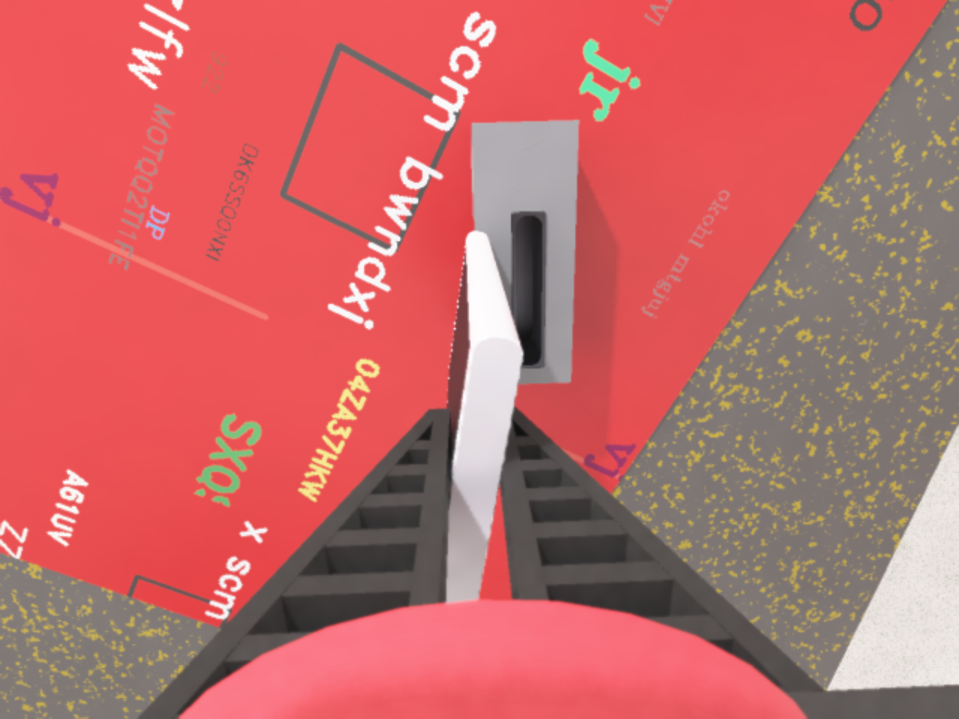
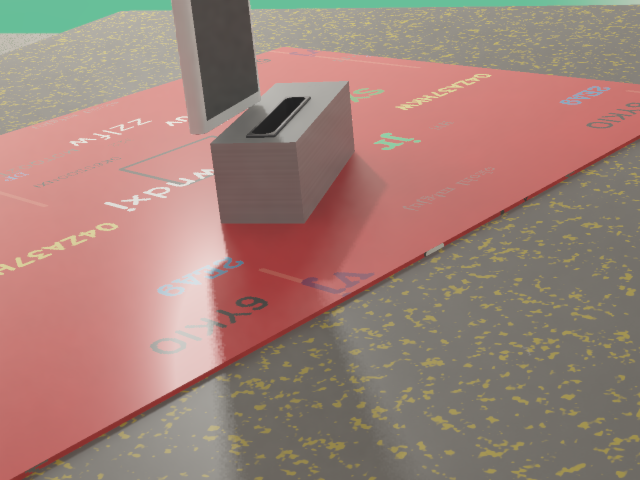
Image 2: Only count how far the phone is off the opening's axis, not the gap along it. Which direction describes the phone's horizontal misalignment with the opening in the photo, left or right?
Left

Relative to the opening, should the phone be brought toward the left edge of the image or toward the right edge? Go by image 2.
It should be brought toward the right edge.

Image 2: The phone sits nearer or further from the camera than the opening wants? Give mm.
Further, 4.2 mm.
